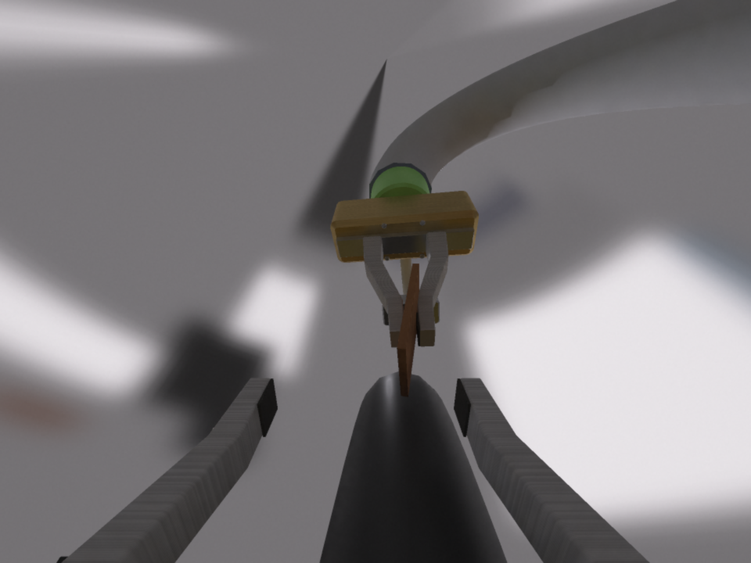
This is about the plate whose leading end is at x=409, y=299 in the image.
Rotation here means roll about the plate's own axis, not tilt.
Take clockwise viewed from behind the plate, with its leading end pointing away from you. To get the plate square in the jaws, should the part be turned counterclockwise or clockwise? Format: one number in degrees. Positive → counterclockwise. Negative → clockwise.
-11
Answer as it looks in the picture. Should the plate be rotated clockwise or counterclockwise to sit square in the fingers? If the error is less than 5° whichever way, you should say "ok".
Counterclockwise
